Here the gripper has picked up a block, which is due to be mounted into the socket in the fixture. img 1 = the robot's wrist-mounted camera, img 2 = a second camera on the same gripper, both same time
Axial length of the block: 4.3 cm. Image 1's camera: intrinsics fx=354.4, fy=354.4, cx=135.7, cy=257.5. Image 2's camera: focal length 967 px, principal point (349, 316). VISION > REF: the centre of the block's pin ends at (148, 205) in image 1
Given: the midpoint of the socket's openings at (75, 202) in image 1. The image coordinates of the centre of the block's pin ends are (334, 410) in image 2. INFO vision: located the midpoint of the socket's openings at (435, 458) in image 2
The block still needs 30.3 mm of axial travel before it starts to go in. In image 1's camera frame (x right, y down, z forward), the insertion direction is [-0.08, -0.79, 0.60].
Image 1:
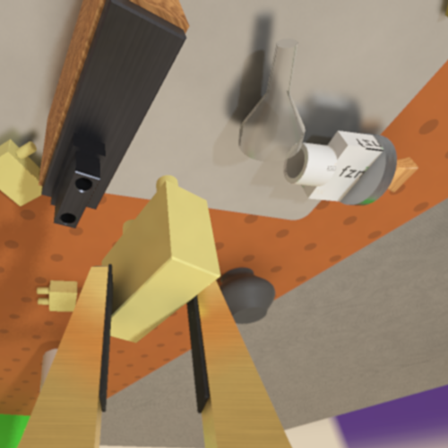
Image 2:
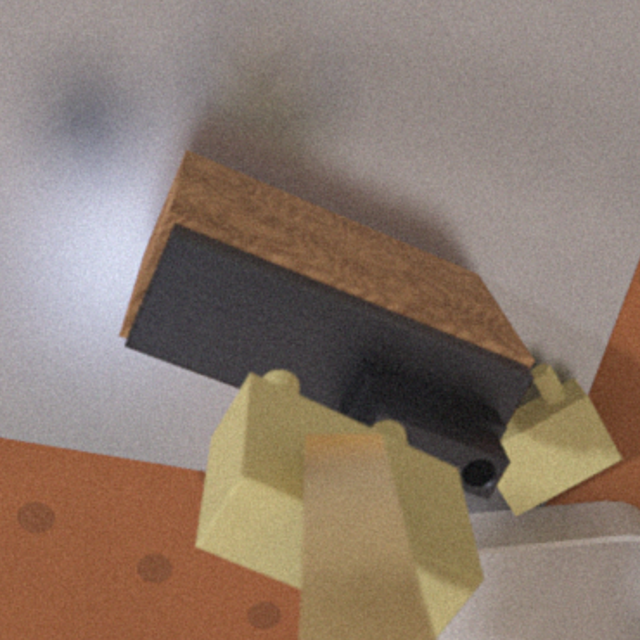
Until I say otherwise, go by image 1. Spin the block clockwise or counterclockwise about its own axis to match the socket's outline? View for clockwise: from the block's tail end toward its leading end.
Counterclockwise

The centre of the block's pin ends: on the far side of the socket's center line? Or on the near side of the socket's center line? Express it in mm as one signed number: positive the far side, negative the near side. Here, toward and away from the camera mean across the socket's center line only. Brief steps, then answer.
Image 1: leading end at (148, 205), socket at (75, 202)
Image 2: leading end at (334, 410), socket at (435, 458)
Let g be the gap along the axis, d the offset away from image 1's camera, and s the offset to the right in image 1
s ≈ 29.2 mm
In image 1 it looks -0.8 mm out along the axis: 0.69 g + 0.71 d - 0.09 s = -0.8
In image 2 it looks -15.0 mm across the axis (right is positive): 0.94 d + 0.35 s = -15.0
Solving: g = 30.3 mm, d = -26.8 mm
Final answer: -26.8

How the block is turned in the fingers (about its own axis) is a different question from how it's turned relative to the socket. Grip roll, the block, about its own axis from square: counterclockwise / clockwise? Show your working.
Across its leading end, its midline runs from (140, 201) to (157, 209)
Square in the fingers, that would run from (138, 205) to (158, 205)
So it's rolled about 29° clockwise
Final answer: Clockwise

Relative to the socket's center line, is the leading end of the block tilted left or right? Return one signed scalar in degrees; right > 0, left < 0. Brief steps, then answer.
Leading end at (148, 205)
30 mm back along its center line: (150, 272)
If it were straight, that would be at (158, 275)
The difference has a component of 8.3 px left
At about 3.29 px/mm, that's 8.3 / 3.29 = 2.5 mm
Its tail end leans asin(2.5 / 30) = 5° that way, so its leading end points right
Final answer: 5

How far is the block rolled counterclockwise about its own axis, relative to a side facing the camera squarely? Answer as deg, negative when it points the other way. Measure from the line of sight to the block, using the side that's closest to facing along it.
-33

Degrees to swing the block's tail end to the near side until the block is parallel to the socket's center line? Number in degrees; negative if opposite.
-3

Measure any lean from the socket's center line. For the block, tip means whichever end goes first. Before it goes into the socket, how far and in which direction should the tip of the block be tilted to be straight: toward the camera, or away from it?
3° toward the camera

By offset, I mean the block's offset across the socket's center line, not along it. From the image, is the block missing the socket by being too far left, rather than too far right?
No

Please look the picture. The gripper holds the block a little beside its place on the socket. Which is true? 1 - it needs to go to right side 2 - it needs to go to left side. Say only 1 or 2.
2
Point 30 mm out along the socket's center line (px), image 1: (73, 254)
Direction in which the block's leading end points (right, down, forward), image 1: [0.01, -0.76, 0.65]
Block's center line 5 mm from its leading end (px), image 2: (334, 425)
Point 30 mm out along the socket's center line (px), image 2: (462, 535)
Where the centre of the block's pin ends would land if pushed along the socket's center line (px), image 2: (322, 344)
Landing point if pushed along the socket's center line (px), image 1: (141, 152)

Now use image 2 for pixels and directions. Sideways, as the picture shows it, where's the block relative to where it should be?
Too far left

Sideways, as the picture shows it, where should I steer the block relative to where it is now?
Further right
